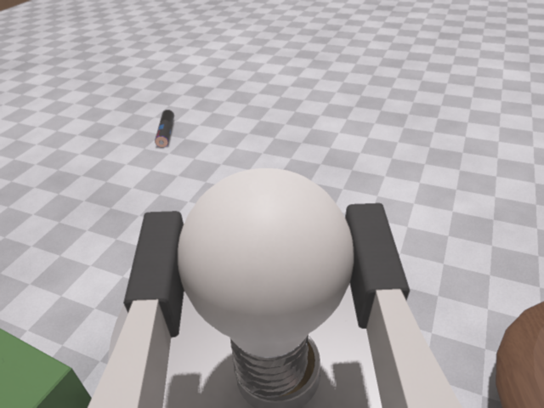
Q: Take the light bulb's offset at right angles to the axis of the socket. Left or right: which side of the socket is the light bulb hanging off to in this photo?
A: left

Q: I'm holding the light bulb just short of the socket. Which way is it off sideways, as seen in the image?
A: Left.

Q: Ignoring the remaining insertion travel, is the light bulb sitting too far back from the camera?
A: No.

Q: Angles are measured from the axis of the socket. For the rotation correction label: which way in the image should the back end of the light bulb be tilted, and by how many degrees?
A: Left, 2.2°

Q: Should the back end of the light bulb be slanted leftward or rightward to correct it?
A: It should be slanted leftward.
